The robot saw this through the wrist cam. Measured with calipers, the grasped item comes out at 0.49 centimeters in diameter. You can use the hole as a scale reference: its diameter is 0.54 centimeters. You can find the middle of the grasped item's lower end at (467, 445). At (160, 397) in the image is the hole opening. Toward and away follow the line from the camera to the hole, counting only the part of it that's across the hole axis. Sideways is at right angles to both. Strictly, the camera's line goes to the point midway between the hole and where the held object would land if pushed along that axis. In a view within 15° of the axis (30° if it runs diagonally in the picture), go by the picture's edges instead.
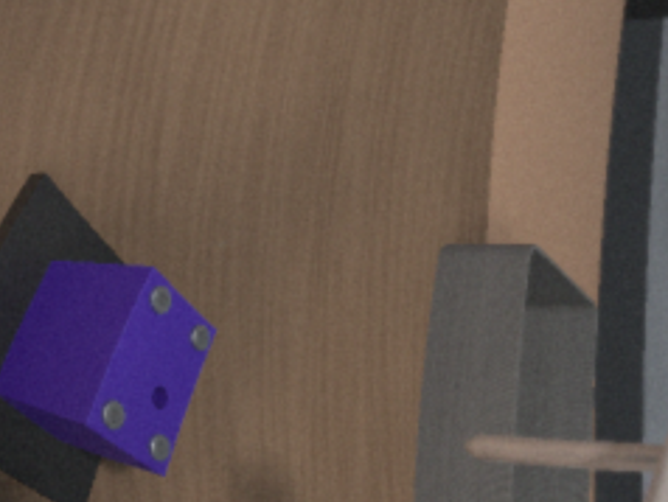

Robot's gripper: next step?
It's lined up and straight, so push it straight in.
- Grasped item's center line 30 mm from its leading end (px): (626, 457)
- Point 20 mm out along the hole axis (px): (211, 408)
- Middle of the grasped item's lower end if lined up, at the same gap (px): (467, 446)
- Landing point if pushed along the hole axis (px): (160, 397)
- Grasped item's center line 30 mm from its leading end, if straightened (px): (626, 456)
